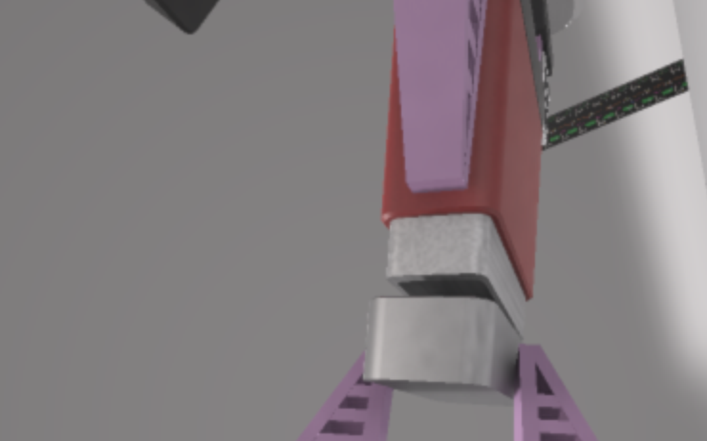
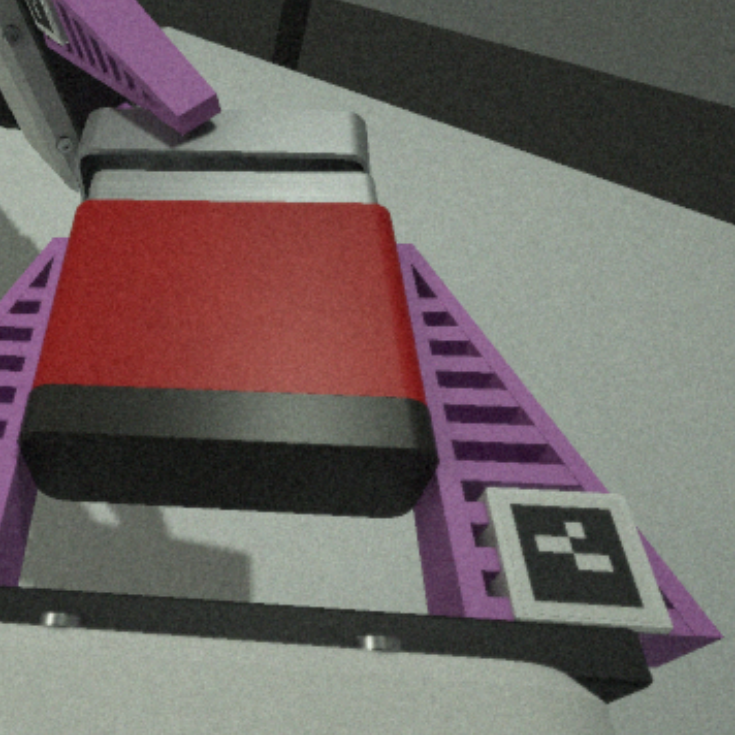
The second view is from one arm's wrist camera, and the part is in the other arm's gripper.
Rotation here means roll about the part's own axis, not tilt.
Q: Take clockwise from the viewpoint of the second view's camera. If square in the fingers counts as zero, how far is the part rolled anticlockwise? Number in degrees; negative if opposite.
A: -13
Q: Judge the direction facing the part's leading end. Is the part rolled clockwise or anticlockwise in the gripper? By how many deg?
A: 13 degrees clockwise
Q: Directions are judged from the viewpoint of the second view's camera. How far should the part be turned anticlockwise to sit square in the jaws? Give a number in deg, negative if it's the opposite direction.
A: 13
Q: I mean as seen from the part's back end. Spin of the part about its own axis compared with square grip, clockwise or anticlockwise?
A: anticlockwise
